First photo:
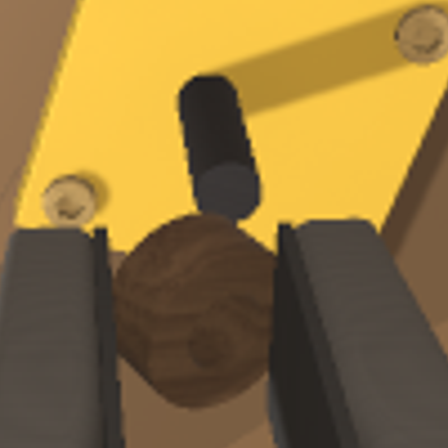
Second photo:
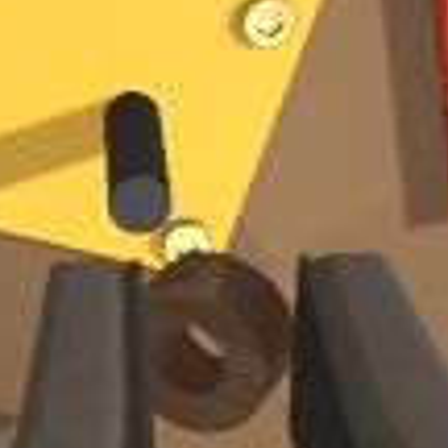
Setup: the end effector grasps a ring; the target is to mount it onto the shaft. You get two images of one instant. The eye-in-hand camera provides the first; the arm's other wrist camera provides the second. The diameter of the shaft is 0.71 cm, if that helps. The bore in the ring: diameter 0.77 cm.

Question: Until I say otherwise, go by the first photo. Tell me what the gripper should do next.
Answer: Tilt the ring's tail end 28.5° left and 8.3° to the near side, pivoting on its leading end. Shift the ring 6.5 mm right and 3.0 mm to the far side. Then slide it straight on.
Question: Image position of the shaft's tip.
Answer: [228, 194]
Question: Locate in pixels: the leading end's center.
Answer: [176, 289]
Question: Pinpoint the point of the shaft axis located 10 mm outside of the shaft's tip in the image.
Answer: [239, 242]
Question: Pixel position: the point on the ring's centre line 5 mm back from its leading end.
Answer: [208, 316]
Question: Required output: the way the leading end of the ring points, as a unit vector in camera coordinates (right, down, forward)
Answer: [-0.49, -0.47, 0.74]
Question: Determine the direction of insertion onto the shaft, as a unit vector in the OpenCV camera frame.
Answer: [0.01, -0.52, 0.86]
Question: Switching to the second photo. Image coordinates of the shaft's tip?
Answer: [140, 205]
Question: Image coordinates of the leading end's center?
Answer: [221, 323]
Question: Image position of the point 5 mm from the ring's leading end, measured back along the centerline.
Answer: [199, 347]
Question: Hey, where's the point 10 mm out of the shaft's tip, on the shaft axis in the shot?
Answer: [144, 251]
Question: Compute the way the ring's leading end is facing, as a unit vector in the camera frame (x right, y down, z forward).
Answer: [0.49, -0.45, 0.75]
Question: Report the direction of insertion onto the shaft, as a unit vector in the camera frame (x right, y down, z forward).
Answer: [-0.01, -0.53, 0.85]
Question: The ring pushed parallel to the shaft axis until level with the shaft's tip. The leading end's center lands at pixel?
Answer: [202, 218]
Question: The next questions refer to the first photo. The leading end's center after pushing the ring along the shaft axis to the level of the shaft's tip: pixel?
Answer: [161, 180]
